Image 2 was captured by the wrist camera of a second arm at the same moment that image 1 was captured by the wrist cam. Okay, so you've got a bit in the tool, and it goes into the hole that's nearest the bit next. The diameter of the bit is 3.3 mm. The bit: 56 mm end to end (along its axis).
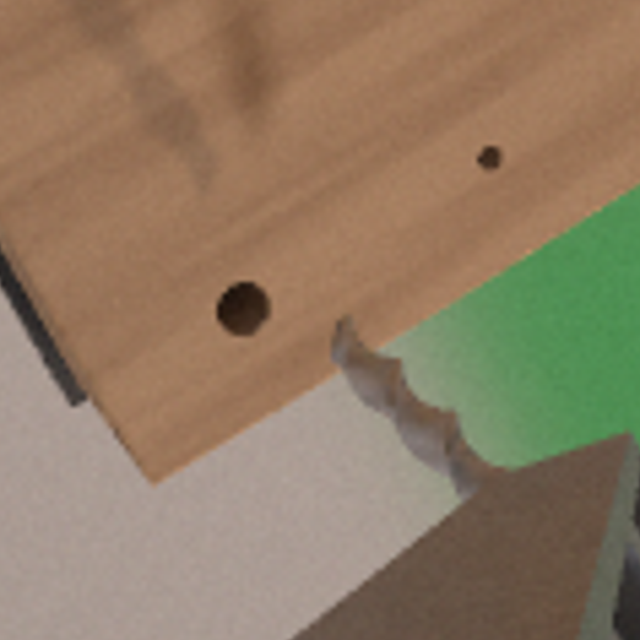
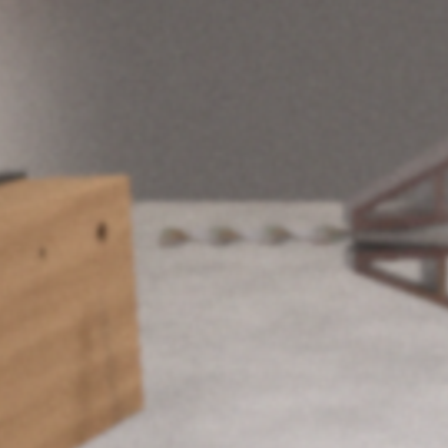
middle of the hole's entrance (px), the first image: (243, 308)
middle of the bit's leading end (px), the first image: (343, 340)
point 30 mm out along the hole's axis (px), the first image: (429, 481)
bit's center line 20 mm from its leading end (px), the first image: (473, 470)
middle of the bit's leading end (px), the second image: (162, 237)
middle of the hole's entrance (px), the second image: (102, 233)
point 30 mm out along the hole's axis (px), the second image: (279, 232)
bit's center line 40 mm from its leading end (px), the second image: (416, 235)
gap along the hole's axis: 12 mm
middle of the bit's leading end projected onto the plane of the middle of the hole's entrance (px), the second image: (94, 237)
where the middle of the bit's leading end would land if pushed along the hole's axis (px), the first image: (278, 284)
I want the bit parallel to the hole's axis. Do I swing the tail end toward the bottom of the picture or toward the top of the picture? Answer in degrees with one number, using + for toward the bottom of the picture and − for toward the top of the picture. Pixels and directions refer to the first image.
-1
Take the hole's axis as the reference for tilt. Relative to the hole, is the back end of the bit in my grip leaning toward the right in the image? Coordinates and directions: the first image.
No
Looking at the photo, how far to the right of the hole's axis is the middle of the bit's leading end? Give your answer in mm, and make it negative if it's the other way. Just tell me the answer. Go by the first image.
2
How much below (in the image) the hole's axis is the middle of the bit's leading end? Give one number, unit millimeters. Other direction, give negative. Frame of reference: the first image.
-1
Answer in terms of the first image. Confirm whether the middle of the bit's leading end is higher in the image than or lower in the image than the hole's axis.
higher
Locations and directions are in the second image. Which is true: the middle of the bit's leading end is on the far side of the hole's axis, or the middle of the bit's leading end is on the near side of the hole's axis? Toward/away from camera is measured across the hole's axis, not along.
near side
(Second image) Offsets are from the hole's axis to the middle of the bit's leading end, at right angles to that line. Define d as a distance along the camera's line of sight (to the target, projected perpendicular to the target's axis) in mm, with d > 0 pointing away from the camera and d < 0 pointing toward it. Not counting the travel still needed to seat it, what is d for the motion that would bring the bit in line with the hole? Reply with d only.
3
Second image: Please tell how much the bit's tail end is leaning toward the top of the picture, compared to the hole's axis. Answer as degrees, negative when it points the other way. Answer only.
1
